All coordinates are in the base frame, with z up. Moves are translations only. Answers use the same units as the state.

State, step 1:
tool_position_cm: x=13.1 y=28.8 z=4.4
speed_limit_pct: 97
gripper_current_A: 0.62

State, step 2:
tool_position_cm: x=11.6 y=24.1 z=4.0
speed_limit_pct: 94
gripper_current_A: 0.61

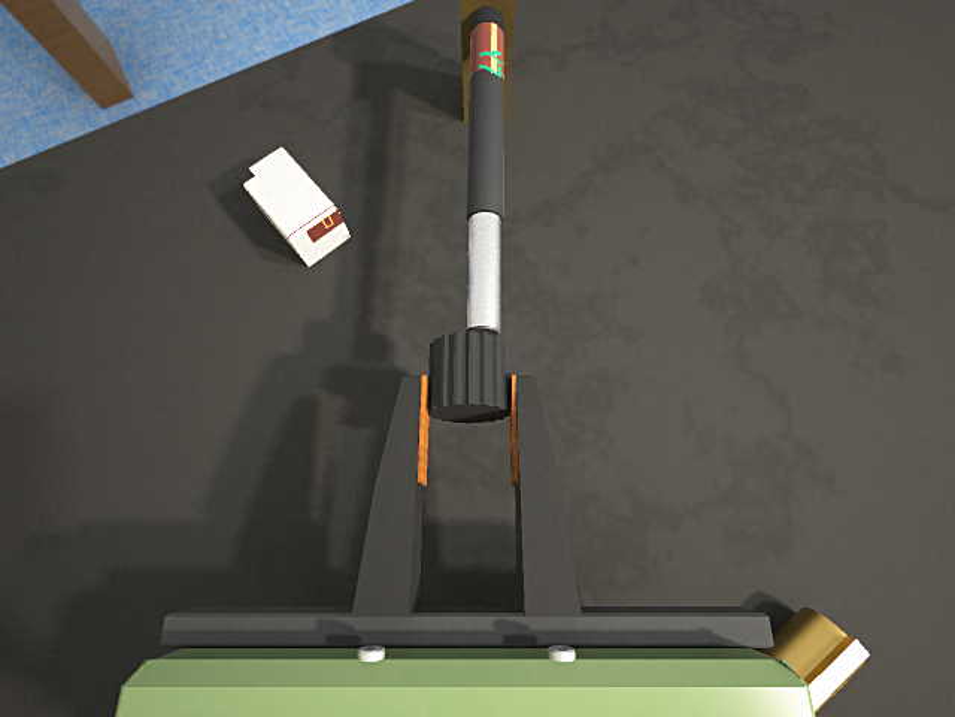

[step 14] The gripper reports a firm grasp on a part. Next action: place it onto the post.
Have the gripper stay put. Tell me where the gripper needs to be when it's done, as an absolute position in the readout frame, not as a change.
x=11.6 y=24.1 z=4.0
